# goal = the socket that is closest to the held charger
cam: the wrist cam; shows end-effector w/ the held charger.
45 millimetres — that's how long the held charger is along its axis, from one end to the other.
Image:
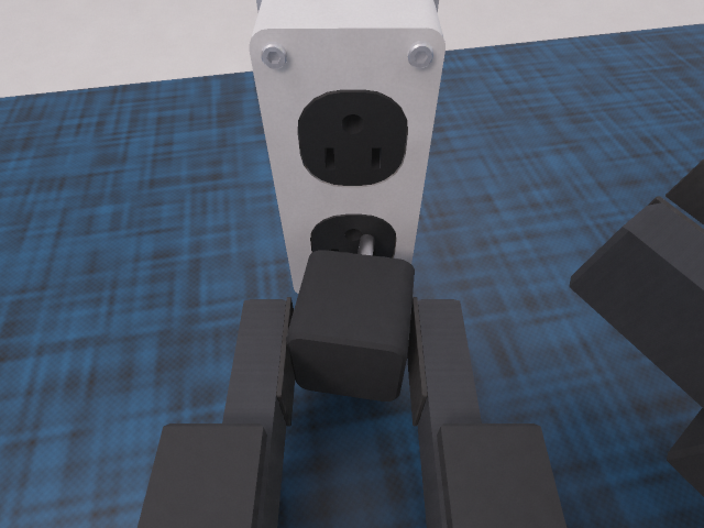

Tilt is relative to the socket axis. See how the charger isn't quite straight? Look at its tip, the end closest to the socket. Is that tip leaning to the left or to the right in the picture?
Right

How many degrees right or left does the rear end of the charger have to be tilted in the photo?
9° right.

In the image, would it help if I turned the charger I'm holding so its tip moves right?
No

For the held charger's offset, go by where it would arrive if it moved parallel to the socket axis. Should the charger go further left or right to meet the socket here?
left

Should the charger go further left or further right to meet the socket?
left
